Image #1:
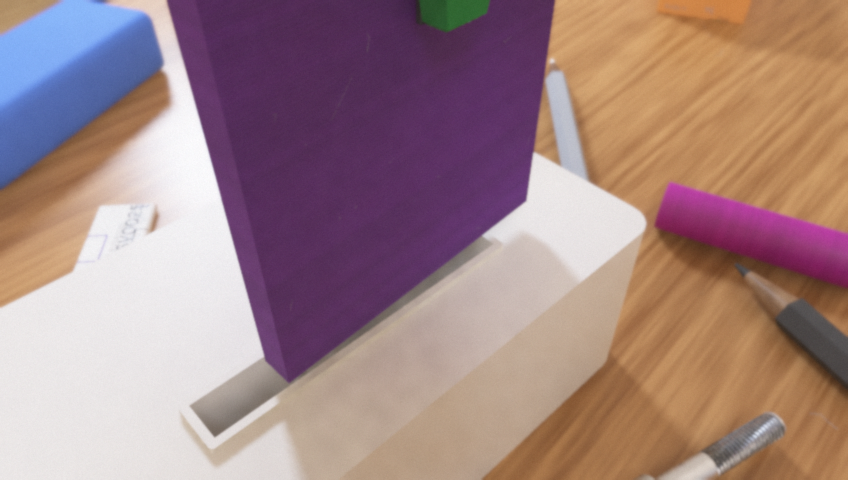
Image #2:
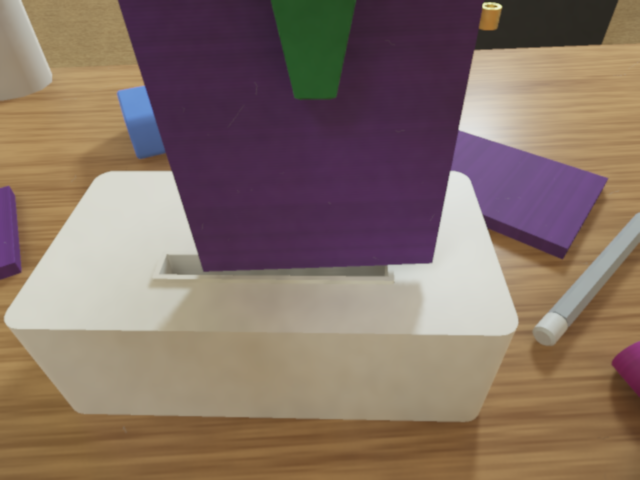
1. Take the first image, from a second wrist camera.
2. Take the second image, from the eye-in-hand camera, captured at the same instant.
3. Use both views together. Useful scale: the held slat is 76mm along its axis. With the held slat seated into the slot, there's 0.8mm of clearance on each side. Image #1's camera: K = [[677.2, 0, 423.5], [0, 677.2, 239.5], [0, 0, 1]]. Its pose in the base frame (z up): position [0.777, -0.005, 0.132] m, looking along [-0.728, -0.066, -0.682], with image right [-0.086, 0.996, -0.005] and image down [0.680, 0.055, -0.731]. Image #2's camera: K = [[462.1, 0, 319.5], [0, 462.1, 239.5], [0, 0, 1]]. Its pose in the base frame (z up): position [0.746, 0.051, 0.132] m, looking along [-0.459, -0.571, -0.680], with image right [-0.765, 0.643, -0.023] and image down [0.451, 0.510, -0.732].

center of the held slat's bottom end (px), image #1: x=410, y=272
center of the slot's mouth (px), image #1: x=358, y=315
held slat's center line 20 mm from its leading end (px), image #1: x=409, y=185
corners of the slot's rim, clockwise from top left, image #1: x=188, y=405, x=465, y=224, x=493, y=243, x=214, y=438
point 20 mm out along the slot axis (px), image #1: x=348, y=228
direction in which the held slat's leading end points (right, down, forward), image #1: [0.00, 0.71, 0.70]
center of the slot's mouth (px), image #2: x=274, y=265
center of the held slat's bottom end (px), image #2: x=317, y=259
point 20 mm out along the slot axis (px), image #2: x=266, y=206
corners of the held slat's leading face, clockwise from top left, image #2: x=207, y=255, x=428, y=247, x=432, y=264, x=203, y=272
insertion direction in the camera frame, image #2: [0.02, 0.73, 0.68]
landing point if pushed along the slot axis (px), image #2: x=317, y=267
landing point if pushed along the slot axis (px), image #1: x=411, y=283

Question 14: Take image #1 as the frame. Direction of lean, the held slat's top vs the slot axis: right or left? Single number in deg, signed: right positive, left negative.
0

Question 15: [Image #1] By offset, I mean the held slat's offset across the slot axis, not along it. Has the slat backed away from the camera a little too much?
Yes

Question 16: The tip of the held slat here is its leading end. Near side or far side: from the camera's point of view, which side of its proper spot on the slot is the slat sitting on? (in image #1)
Far side

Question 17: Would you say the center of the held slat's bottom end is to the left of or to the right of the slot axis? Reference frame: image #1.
right

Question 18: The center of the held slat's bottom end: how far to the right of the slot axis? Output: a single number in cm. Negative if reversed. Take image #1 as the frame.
+1.0

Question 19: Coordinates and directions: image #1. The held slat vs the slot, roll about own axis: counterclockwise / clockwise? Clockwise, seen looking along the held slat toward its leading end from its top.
counterclockwise

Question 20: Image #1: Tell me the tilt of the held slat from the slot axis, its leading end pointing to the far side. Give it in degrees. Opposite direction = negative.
+1

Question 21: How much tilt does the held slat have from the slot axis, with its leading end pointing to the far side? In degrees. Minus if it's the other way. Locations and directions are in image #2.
+1
